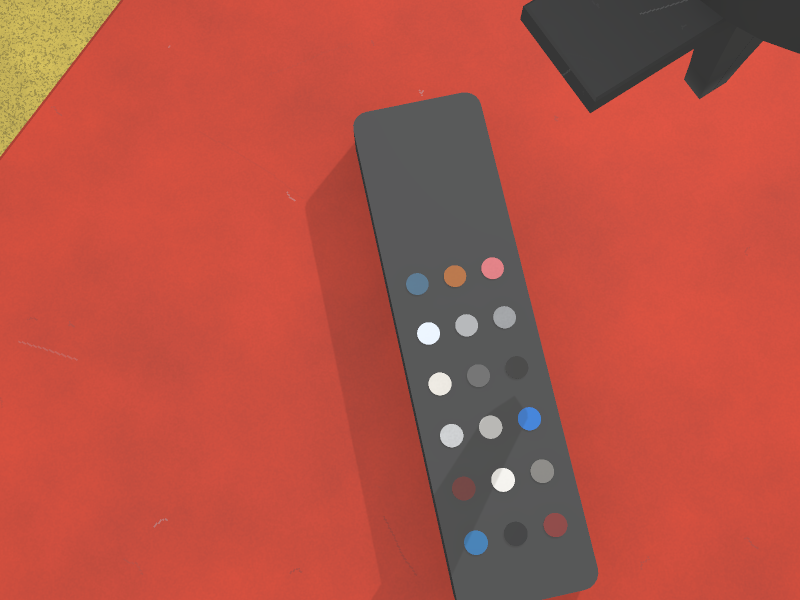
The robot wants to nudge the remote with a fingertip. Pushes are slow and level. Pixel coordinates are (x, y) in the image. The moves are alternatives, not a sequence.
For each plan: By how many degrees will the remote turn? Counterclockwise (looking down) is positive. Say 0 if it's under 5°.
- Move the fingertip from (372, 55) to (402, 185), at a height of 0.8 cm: 0
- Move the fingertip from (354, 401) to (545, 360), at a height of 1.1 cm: 32
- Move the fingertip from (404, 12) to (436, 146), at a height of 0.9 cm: 0
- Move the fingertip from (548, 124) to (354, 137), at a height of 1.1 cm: 25
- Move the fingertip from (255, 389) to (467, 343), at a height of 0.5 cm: 0
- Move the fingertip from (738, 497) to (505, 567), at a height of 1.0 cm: -17
